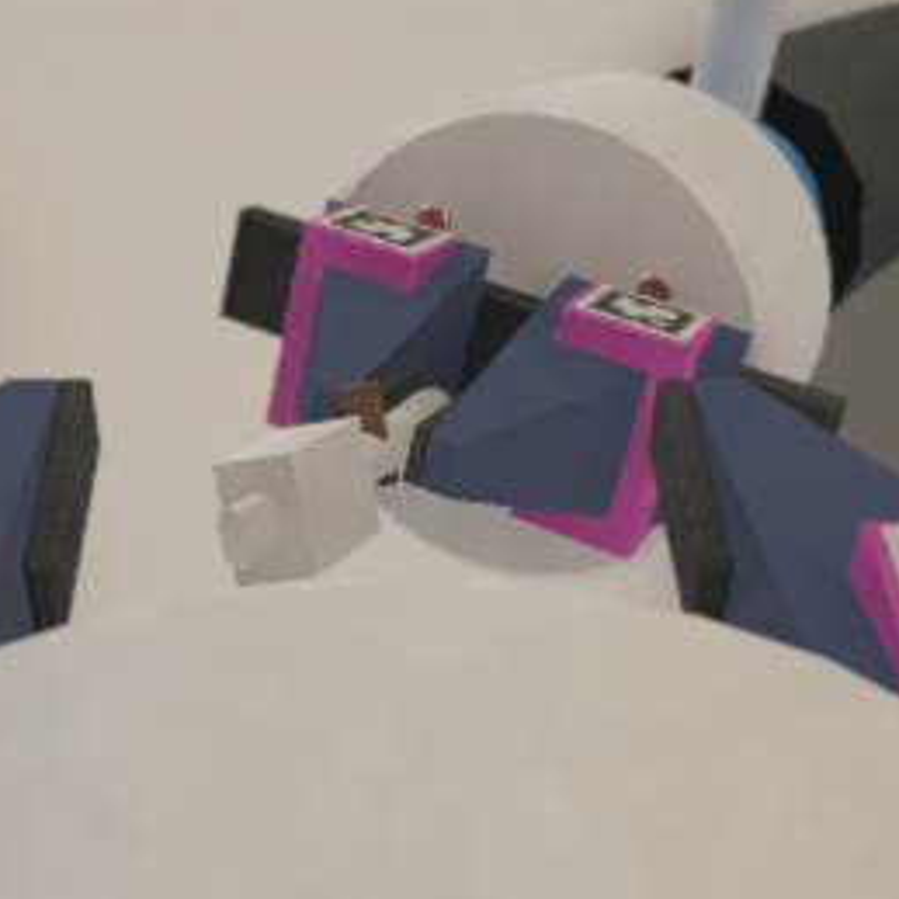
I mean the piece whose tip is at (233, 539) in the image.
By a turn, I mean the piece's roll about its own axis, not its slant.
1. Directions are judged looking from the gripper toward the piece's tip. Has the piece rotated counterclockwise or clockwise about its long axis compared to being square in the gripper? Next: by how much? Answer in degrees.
clockwise, 28 degrees
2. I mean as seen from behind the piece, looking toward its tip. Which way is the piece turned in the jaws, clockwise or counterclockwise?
clockwise
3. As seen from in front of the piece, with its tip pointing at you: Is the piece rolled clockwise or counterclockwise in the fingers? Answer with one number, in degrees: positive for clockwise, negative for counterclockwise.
-28
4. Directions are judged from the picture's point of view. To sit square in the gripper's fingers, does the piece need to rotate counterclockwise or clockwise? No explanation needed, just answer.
clockwise
